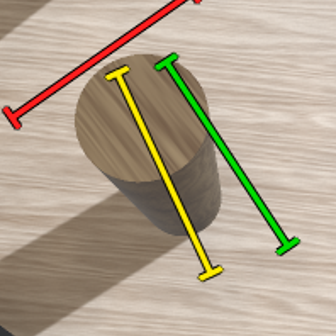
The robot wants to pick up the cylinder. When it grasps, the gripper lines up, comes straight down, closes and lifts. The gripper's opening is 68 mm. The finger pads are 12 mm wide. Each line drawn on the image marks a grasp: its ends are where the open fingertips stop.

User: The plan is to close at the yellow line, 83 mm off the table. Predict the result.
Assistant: It's held firmly, and lifts cleanly.
